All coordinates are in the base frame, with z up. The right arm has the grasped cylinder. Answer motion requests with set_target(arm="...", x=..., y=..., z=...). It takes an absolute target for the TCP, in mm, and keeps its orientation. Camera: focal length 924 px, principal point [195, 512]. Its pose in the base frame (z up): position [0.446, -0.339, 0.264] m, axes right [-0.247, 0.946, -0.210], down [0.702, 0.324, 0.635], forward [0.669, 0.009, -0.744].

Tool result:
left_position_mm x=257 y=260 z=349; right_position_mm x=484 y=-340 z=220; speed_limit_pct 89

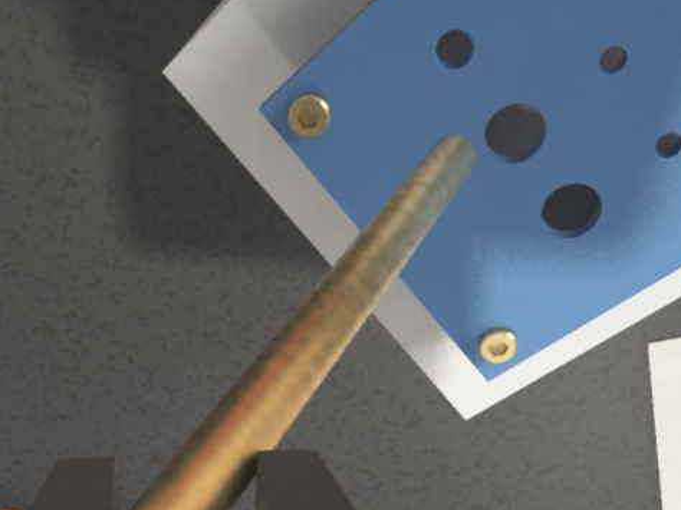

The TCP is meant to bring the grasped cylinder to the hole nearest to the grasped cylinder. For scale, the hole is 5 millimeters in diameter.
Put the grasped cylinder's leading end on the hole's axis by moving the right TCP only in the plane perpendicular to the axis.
set_target(arm="right", x=484, y=-340, z=220)
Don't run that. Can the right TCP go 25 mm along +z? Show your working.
Now at x=484 y=-340 z=220
Move by x=0 y=0 z=25
x: 484 + 0 = 484
y: -340 + 0 = -340
z: 220 + 25 = 245
=> set_target(arm="right", x=484, y=-340, z=245)
